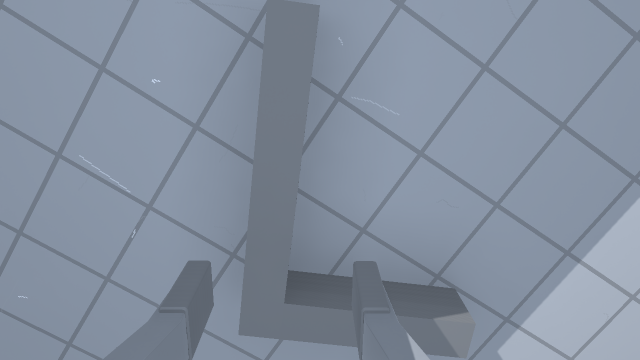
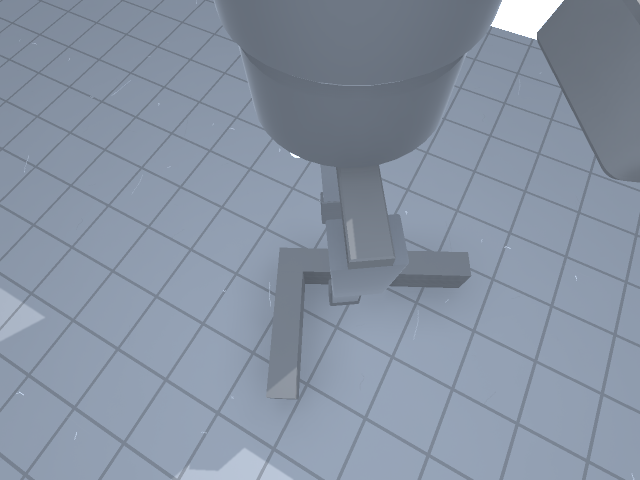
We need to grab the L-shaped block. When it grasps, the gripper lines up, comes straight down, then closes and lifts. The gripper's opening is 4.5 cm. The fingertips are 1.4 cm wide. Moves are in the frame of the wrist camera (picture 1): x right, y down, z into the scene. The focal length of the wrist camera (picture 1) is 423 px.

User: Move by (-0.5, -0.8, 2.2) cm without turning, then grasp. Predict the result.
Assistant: The fingers miss it, and close on air.

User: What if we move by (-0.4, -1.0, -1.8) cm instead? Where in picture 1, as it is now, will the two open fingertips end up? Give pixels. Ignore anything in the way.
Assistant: (183, 264) and (344, 265)

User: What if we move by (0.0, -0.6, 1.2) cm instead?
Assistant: (221, 258) and (349, 258)
